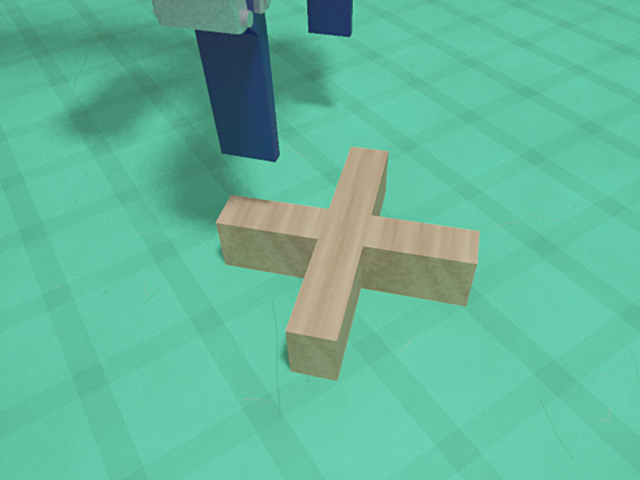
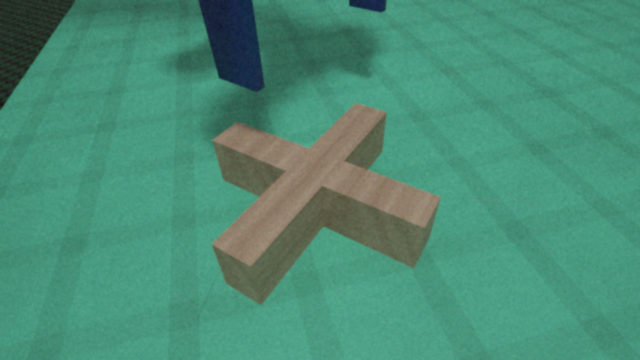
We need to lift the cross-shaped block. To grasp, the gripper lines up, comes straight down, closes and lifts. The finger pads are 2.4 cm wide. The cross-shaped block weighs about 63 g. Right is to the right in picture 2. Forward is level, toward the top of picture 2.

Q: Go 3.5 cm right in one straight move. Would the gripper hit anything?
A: No.
